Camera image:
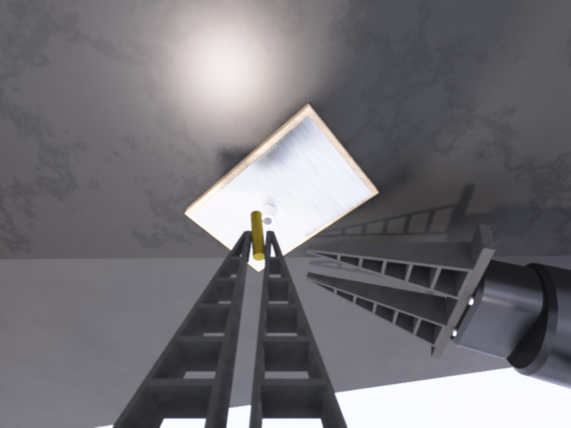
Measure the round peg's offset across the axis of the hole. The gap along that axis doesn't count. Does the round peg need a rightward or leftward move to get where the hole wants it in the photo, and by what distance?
Rightward, 7.8 mm
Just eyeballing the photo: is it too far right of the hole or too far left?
It's too far left.
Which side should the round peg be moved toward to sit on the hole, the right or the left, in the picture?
right
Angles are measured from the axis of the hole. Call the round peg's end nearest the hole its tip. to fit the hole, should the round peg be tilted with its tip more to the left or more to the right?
right
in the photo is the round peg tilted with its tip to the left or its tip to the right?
left
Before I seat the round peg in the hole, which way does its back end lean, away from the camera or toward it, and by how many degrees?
Away from the camera, by 11 degrees.
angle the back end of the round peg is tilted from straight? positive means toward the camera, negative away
-11°
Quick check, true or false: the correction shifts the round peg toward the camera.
False
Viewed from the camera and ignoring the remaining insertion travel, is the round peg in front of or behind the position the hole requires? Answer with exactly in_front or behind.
in_front
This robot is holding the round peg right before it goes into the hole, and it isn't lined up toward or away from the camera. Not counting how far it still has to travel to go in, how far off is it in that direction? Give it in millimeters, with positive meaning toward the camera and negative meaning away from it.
+19.4 mm
